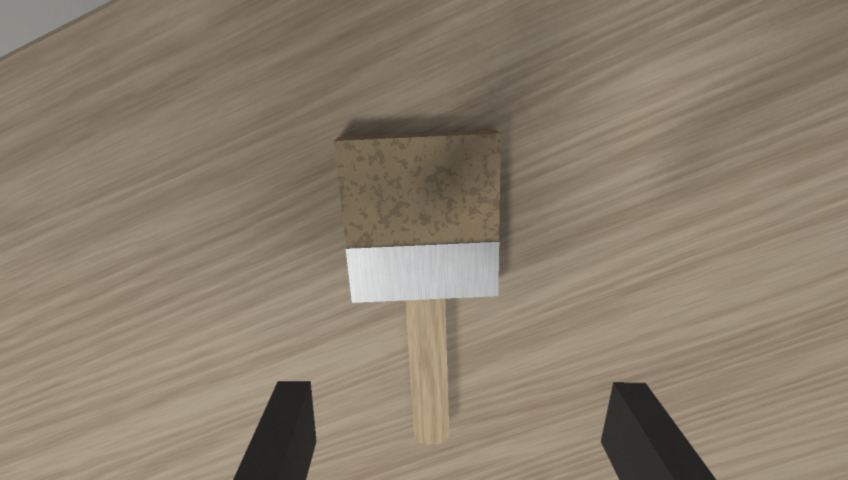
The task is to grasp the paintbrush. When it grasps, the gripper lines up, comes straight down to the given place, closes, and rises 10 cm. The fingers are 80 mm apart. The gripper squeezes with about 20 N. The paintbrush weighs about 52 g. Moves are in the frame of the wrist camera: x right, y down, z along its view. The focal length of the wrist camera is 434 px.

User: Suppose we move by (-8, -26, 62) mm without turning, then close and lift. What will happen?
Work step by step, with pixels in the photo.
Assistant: Open fingertips: (331, 289) and (523, 290)
Their height above the table: 23 mm
Way in: clear.
Between the pads: nothing. They close 10 mm short of it.
Answer: The fingers miss it, and close on air.
